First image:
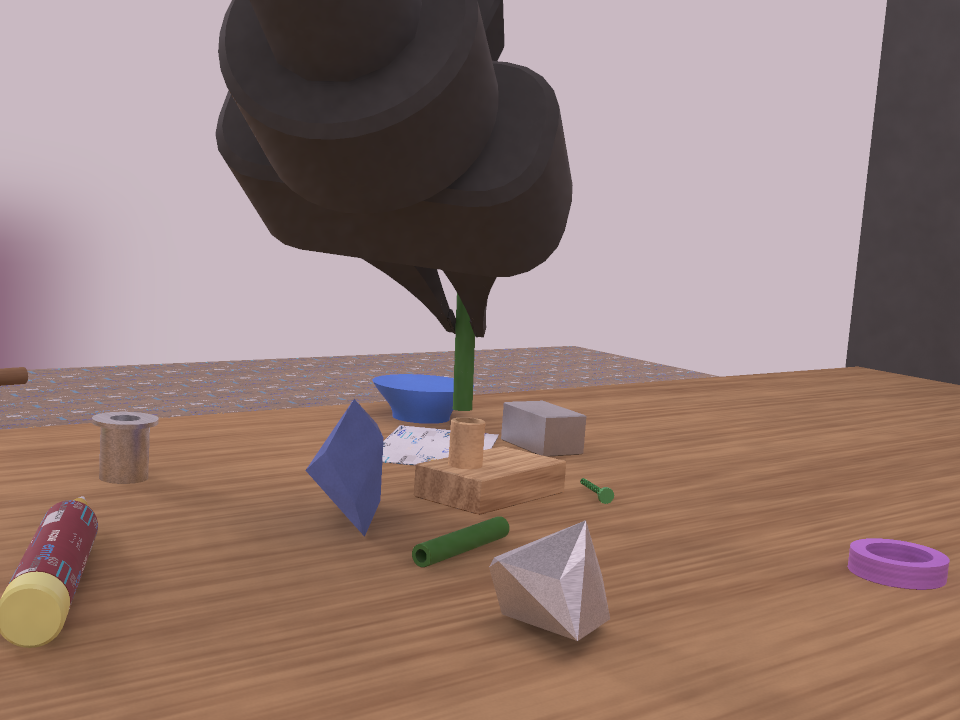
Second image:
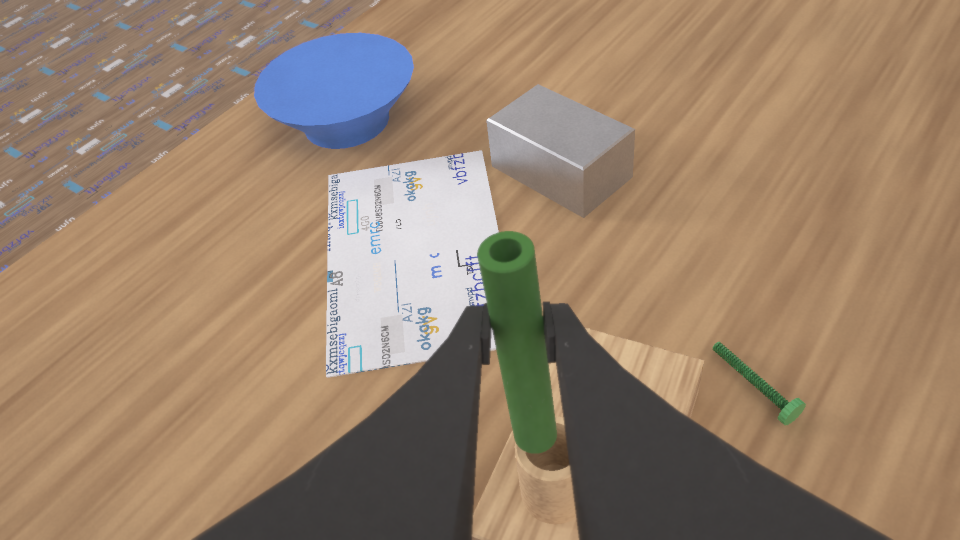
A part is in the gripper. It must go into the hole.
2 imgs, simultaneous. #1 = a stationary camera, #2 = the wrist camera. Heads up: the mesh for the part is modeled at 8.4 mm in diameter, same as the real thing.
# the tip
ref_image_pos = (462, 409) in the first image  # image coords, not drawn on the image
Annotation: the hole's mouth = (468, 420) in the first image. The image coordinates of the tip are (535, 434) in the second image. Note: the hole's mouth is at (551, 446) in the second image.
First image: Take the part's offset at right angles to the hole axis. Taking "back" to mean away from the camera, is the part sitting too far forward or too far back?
too far back

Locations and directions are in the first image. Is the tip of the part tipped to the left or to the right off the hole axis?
right
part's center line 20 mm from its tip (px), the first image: (464, 362)
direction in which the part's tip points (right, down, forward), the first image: [-0.04, 0.99, 0.14]
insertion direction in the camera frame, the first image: [-0.07, 0.99, 0.14]
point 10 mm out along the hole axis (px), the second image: (549, 419)
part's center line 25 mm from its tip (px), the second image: (523, 358)
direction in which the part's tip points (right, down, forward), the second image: [0.14, 0.67, 0.73]
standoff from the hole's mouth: 4.4 mm
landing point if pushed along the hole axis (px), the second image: (536, 445)
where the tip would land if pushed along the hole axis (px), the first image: (461, 419)
